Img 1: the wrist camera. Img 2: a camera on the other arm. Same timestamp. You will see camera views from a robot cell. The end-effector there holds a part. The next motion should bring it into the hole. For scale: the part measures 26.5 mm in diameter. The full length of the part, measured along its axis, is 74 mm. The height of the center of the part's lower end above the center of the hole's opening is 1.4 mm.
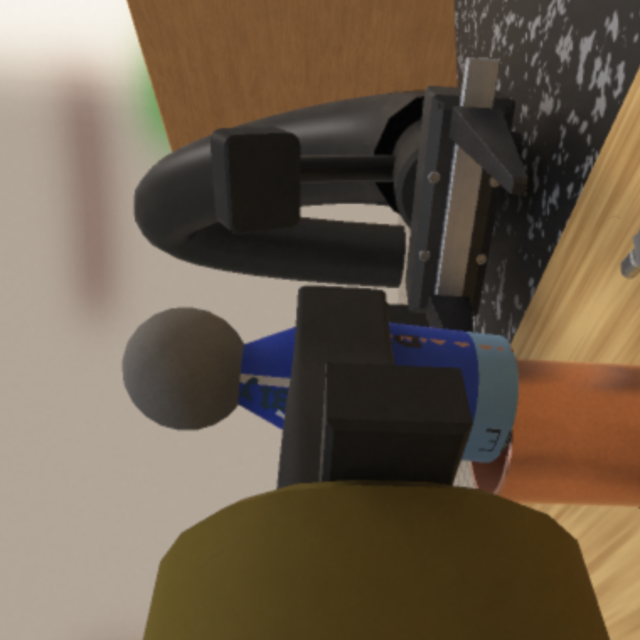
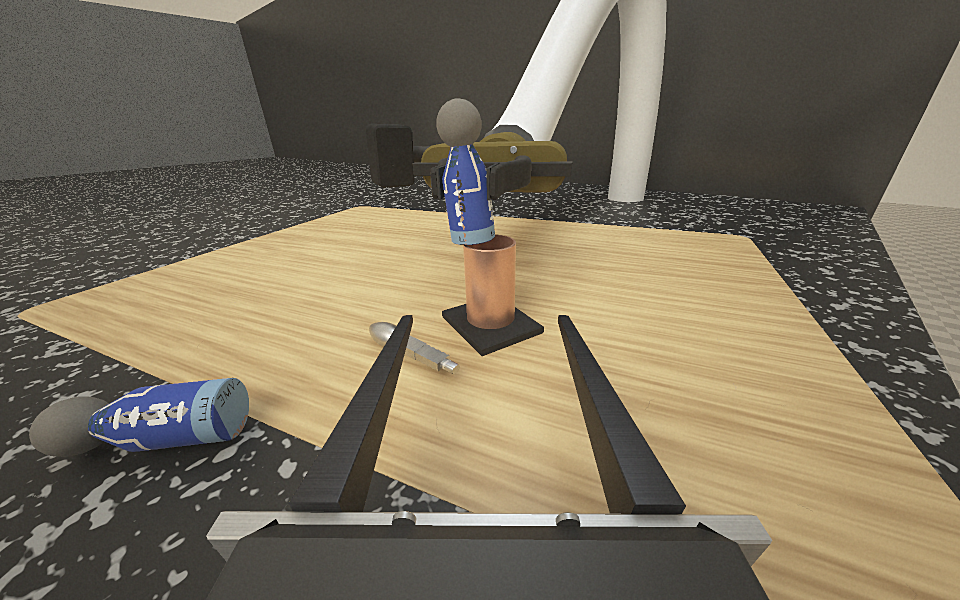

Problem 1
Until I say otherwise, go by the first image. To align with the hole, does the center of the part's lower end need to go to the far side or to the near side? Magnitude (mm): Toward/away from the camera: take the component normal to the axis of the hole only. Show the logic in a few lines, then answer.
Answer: The first image: leading end at (492, 399), hole at (487, 429)
The second image: leading end at (473, 238), hole at (489, 241)
Let g be the gap along the axis, d the offset away from the first image's camera, and s the offset downward in the first image
s ≈ -6.6 mm
In the first image it looks -0.9 mm out along the axis: 0.96 g + 0.29 d + 0.01 s = -0.9
In the second image it looks -9.6 mm across the axis (right is positive): 0.56 d + 0.83 s = -9.6
Solving: g = 1.4 mm, d = -7.4 mm
So: Far side, 7.4 mm

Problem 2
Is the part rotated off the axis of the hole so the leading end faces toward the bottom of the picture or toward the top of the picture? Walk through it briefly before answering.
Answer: Leading end at (492, 399)
50 mm back along its center line: (250, 375)
If it were straight, that would be at (250, 389)
The difference has a component of 12.8 px toward the top of the picture
At about 5.01 px/mm, that's 12.8 / 5.01 = 2.6 mm
Its tail end leans asin(2.6 / 50) = 3° that way, so its leading end points toward the bottom of the picture
So: Down

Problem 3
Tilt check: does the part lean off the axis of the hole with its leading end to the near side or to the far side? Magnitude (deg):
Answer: Far side, 5 degrees
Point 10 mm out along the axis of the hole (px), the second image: (489, 225)
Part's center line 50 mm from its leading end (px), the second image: (462, 149)
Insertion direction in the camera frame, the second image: [0.03, 0.89, 0.46]
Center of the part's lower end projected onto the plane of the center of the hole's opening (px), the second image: (473, 241)
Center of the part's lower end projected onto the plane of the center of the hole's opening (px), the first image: (498, 399)
